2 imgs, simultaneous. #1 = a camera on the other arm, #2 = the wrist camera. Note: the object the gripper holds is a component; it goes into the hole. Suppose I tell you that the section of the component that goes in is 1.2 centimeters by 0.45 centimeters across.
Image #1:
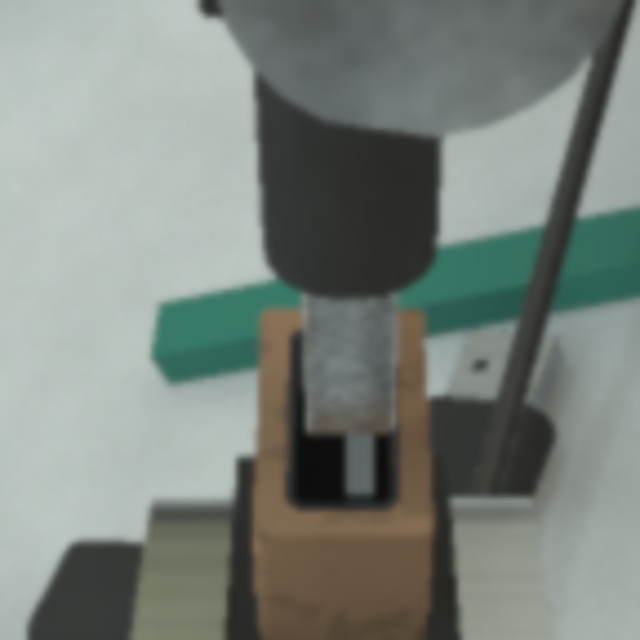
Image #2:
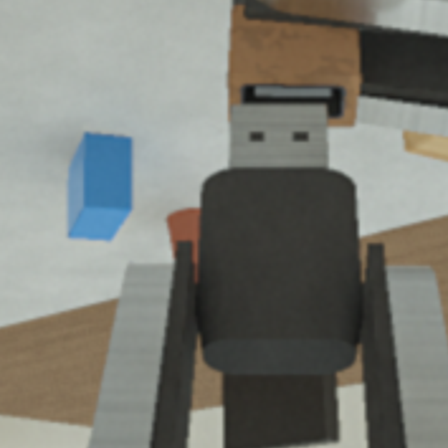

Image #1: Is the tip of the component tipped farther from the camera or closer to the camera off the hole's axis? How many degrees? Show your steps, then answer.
If it were straight, the component would be seen about 46° from end-on
It's seen about 45° from end-on
Its back end leans 46 - 45 = 1° closer to the camera, so its tip points farther from the camera
So: farther, 1°

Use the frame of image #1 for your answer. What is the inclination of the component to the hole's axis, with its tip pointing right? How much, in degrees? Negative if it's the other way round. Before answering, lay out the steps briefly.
Tip at (349, 351)
10 mm back along its center line: (348, 206)
If it were straight, that would be at (350, 204)
The difference has a component of 1.6 px left
At about 20.54 px/mm, that's 1.6 / 20.54 = 0.1 mm
Its back end leans asin(0.1 / 10) = 1° that way, so its tip points right
So: 1

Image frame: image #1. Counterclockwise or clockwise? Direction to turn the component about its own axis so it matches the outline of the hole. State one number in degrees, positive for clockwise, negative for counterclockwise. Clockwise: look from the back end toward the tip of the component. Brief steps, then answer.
Across its tip, its midline runs from (306, 352) to (391, 351)
Matched to the hole, that would run from (306, 352) to (392, 351)
So it's rolled about 1° counterclockwise
So: 1

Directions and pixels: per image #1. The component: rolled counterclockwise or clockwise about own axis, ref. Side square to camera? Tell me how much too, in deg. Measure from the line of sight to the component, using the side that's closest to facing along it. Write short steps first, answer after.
Across its tip, its midline runs from (306, 352) to (391, 351)
Square to the camera, that would run from (306, 352) to (392, 351)
So it's rolled about 1° counterclockwise
So: counterclockwise, 1°

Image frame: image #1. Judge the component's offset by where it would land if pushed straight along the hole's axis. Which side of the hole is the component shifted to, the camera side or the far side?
The far side, 1.8 mm.
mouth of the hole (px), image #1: (342, 415)
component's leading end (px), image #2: (278, 116)
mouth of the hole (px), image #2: (292, 101)
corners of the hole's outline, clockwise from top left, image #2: (243, 85), (343, 87), (340, 116), (243, 115)
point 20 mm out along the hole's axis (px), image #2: (292, 222)
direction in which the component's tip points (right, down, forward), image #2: [0.00, -0.81, 0.59]
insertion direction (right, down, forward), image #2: [0.02, -0.81, 0.59]
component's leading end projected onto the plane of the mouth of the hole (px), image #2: (278, 99)
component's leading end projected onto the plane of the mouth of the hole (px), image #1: (349, 391)

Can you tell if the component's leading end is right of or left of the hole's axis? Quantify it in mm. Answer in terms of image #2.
left, 1.8 mm

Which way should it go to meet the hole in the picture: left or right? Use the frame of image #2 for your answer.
Right
